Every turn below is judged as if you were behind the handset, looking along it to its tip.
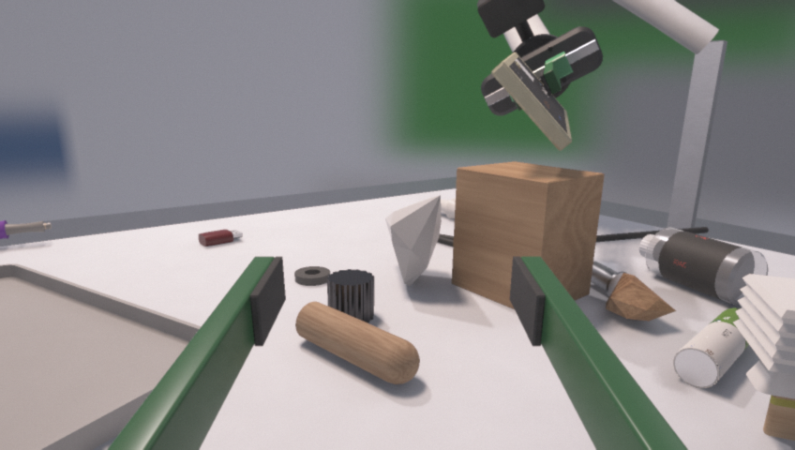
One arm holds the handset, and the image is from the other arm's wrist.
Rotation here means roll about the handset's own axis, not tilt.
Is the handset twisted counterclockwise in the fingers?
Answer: no

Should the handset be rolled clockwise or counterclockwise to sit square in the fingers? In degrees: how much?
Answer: counterclockwise, 15°
